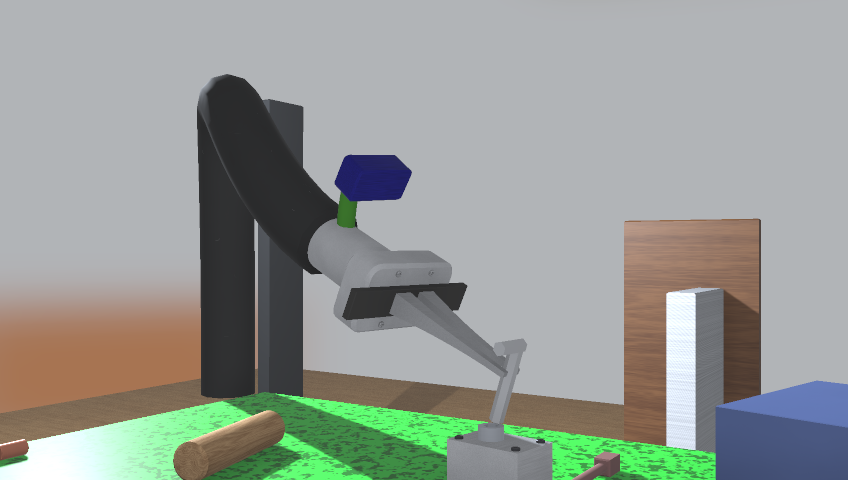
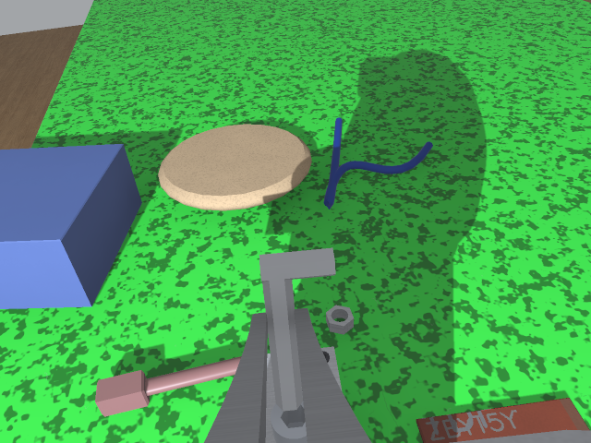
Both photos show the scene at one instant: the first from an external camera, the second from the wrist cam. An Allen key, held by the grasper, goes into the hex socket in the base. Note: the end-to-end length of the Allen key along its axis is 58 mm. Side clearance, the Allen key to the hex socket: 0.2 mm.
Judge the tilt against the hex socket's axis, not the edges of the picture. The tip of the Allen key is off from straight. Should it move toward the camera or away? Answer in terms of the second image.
away

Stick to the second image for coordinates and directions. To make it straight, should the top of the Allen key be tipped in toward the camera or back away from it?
It should be tipped 18 degrees in toward the camera.

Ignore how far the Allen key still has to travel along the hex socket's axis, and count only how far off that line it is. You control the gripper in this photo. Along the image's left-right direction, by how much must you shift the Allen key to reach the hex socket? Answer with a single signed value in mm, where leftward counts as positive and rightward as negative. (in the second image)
-1.2 mm

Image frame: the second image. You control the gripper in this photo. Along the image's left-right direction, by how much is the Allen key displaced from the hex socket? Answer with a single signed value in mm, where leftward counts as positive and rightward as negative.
+1.2 mm

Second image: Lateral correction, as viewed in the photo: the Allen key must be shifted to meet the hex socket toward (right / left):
Right

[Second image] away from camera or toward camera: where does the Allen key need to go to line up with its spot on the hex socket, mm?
toward camera, 3.1 mm

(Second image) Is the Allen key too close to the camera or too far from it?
Too far
